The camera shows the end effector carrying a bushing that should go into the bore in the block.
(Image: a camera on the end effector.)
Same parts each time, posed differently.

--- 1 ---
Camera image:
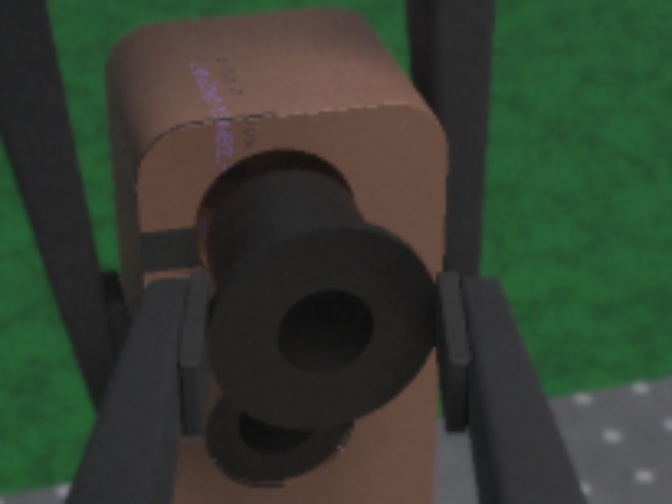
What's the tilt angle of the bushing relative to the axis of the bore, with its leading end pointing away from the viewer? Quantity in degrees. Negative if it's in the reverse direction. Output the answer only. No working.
0
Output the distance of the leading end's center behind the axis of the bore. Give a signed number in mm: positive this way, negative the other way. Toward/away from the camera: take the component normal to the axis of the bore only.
0
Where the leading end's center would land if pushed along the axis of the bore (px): (276, 221)

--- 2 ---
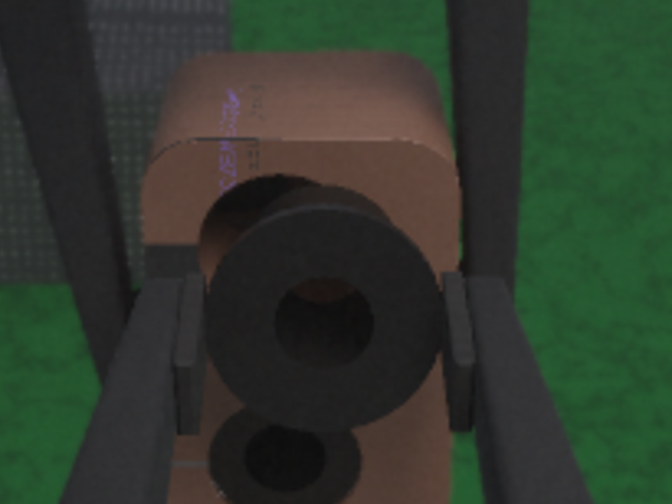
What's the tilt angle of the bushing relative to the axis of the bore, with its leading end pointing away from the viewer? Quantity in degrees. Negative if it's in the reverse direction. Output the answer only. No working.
7
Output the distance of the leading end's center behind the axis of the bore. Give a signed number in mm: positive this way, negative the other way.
0
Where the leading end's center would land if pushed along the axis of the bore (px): (322, 251)

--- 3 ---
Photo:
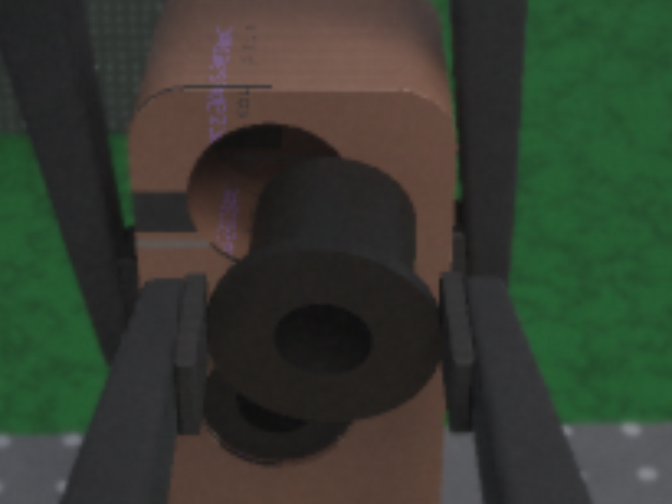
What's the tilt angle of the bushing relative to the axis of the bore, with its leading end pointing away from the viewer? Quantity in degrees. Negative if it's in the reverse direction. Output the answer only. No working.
-9
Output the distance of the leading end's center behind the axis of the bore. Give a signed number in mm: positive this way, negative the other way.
2
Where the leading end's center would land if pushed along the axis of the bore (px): (335, 214)

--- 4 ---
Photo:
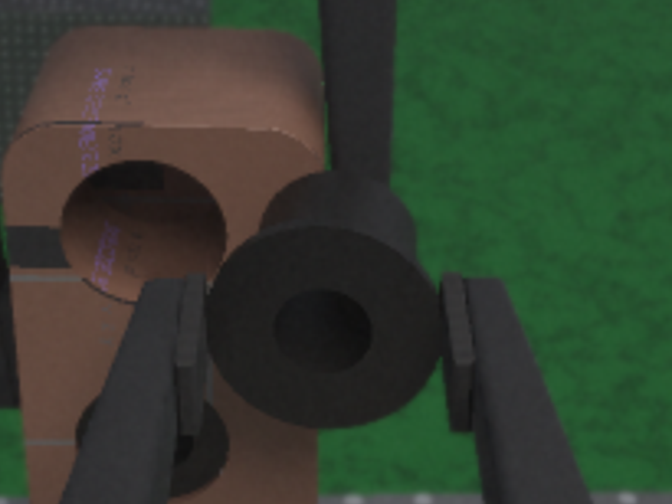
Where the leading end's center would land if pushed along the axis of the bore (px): (337, 234)

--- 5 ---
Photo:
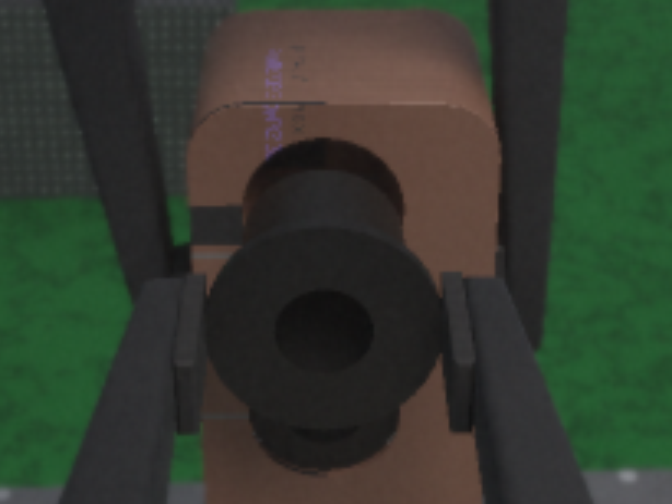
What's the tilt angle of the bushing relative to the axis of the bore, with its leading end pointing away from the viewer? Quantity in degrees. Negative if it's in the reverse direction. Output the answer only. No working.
0
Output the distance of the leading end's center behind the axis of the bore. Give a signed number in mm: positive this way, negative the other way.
0
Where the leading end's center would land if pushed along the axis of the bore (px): (323, 211)
